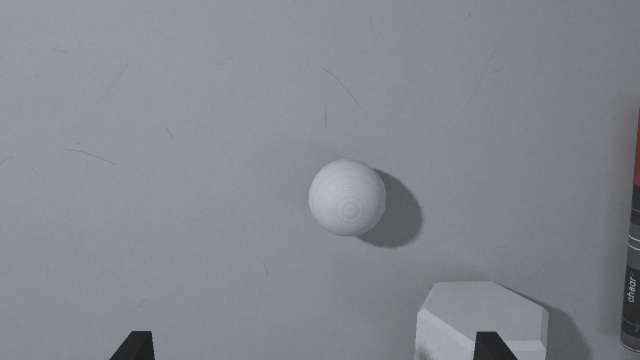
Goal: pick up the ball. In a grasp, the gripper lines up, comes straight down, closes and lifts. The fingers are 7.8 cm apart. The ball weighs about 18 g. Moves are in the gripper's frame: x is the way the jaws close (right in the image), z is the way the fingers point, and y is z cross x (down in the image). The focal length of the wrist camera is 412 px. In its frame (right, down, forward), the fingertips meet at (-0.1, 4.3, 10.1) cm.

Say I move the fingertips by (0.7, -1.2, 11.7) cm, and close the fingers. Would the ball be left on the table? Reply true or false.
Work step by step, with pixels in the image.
Open fingertips: (252, 177) and (405, 177)
Their height above the table: 1.2 cm
Way in: clear.
The fingers overlap it by 2.6 cm from their tips.
Width at the pads: 3.7 cm
Once gripped, the pads press on it about 10° from head-on.
Weight: about 18 g
Center of mass: (347, 197), 0.9 cm horizontally from the middle of where it's gripped
The pads can hold that.
Answer: false

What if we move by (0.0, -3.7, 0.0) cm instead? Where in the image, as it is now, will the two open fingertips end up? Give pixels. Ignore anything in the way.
(137, 210) and (492, 211)

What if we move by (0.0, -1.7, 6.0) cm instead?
(210, 206) and (419, 206)

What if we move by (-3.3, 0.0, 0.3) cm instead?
(27, 345) and (339, 345)

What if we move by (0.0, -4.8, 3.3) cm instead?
(180, 136) and (449, 137)

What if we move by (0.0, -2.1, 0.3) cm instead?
(149, 270) and (476, 271)
